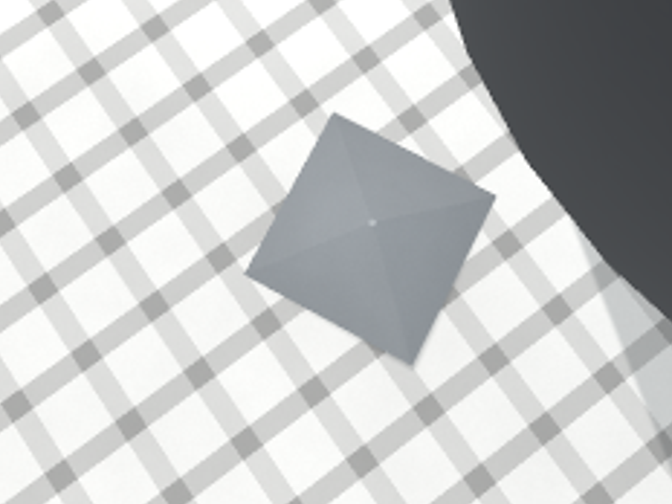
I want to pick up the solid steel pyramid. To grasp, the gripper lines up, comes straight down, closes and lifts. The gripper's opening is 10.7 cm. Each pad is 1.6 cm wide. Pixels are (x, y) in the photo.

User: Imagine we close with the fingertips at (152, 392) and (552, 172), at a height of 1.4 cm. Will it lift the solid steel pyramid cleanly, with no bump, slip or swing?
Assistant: No
